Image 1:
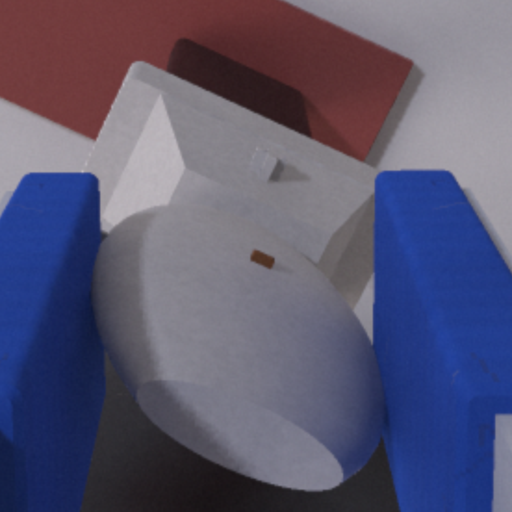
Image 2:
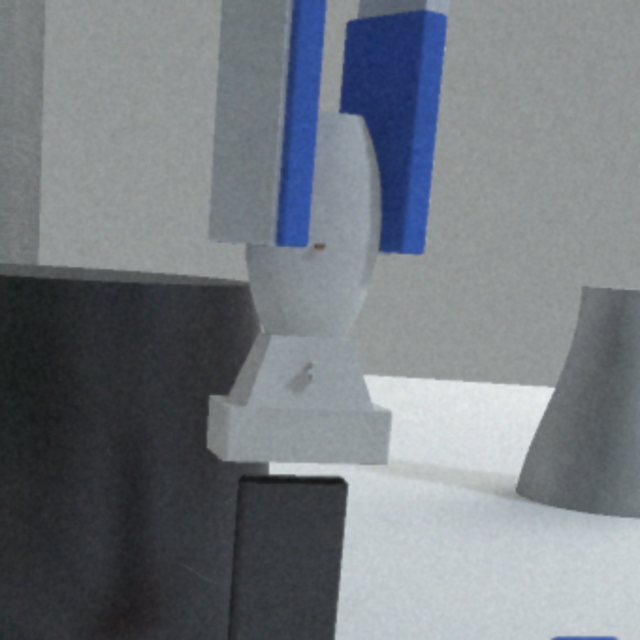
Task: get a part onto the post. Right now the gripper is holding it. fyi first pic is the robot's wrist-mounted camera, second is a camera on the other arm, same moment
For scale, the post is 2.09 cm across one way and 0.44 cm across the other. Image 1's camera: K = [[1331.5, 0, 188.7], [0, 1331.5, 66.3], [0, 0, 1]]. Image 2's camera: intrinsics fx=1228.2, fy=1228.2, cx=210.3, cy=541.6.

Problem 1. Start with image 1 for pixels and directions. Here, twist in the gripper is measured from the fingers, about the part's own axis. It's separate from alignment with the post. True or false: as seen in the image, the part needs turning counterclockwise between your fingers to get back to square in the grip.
True
